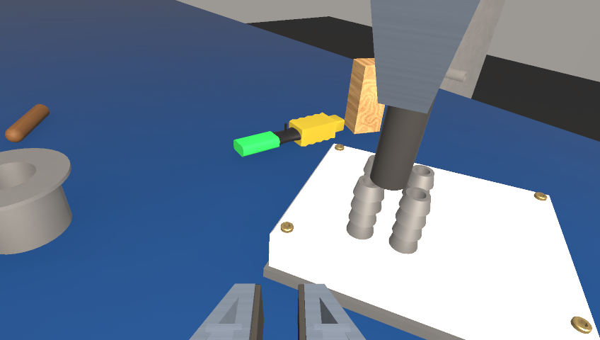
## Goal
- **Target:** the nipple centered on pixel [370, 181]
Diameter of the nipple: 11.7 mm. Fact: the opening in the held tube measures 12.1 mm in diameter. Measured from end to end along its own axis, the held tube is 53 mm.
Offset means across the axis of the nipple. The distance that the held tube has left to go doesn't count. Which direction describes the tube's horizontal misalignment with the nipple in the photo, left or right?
Right
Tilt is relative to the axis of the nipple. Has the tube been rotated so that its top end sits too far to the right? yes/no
yes
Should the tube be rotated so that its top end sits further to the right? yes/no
no
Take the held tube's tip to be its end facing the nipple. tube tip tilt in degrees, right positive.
-2
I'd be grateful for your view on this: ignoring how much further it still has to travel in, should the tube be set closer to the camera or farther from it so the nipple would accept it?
closer
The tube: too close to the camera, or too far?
Too far
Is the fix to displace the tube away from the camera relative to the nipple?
No
